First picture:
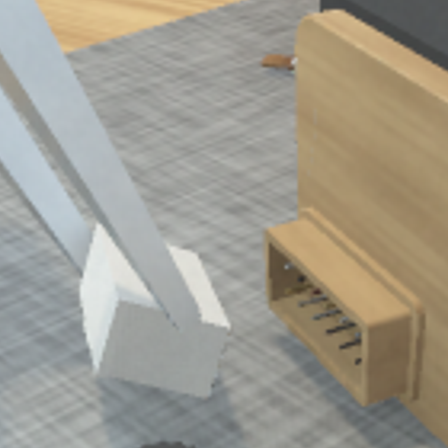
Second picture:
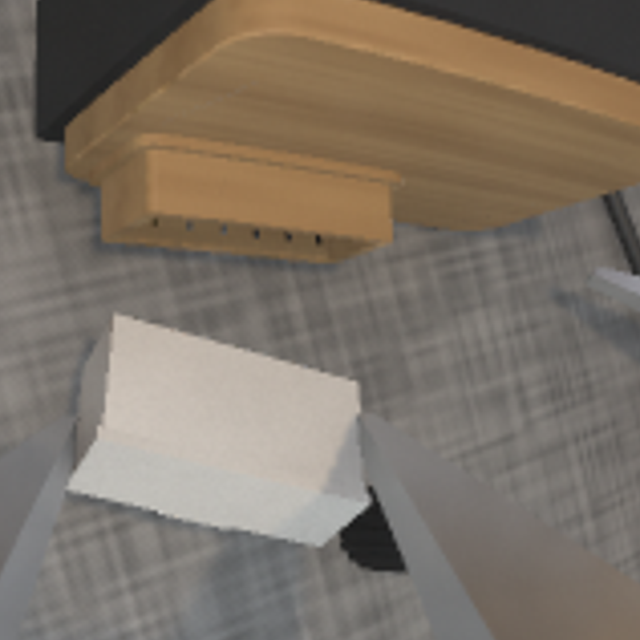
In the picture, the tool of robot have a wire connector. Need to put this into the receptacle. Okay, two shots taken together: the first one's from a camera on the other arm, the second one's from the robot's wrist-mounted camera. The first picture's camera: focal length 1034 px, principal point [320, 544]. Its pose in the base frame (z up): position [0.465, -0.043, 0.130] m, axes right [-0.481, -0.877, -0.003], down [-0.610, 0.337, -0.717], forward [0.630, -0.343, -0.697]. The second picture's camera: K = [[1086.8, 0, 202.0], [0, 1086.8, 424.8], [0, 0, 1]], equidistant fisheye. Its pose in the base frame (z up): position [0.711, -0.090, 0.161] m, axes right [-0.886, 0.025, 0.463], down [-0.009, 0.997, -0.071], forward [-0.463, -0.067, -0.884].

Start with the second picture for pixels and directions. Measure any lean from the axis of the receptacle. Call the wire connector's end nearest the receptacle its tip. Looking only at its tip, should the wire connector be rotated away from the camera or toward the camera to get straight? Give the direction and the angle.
Toward the camera, 29°
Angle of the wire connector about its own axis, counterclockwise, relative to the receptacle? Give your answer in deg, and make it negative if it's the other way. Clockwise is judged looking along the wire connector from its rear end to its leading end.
+5
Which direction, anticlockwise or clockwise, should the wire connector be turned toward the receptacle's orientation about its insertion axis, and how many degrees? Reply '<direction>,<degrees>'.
clockwise,5
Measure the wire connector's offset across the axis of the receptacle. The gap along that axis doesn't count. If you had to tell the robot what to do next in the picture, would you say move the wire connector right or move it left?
I'd say move it right.
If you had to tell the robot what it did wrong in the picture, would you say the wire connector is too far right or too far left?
I'd say it's too far left.
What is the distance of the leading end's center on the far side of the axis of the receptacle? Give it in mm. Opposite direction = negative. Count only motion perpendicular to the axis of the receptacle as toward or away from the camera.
-4.3
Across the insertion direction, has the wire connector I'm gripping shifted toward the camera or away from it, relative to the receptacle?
It has shifted toward the camera.
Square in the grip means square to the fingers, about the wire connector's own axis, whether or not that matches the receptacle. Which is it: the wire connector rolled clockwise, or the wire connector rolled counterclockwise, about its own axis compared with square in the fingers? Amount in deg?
23° clockwise
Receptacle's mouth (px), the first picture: [312, 314]
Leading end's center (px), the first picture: [202, 321]
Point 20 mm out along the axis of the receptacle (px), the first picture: [222, 341]
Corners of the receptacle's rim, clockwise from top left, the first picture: [268, 239], [362, 330], [360, 395], [270, 302]
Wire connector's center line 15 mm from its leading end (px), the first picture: [128, 302]
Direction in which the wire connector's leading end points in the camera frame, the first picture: [0.90, 0.16, 0.41]
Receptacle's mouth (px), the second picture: [250, 240]
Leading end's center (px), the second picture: [221, 373]
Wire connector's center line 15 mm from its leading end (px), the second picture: [218, 459]
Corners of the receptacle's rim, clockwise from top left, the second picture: [116, 239], [156, 216], [378, 243], [327, 261]
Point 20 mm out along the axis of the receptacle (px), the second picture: [253, 367]
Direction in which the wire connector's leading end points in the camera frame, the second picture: [0.03, -0.84, 0.54]
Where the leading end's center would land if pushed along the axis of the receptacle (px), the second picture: [218, 235]
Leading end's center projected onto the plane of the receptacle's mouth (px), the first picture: [297, 294]
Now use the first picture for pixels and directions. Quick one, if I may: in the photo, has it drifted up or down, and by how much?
Up, 4.7 mm
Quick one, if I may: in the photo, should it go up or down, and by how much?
Down, 4.7 mm
